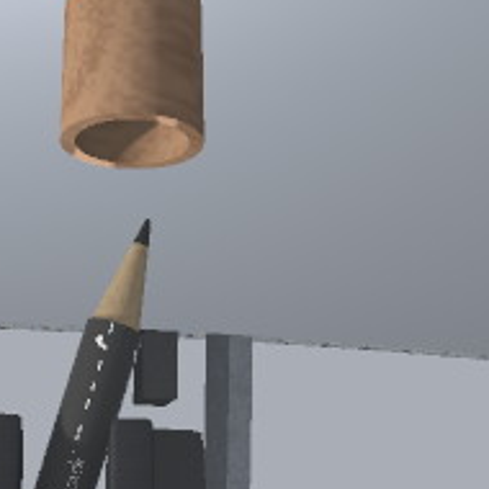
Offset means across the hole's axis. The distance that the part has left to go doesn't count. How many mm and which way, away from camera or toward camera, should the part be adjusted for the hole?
17 mm toward the camera.
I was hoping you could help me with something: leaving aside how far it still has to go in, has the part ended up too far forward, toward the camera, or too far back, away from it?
back
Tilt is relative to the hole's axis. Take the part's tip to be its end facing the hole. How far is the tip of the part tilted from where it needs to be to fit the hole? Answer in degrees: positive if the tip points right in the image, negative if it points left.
+15°
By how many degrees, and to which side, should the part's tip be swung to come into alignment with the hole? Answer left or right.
15 degrees, left
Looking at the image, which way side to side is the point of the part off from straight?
Right
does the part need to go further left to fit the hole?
yes
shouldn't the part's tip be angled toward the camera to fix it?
yes
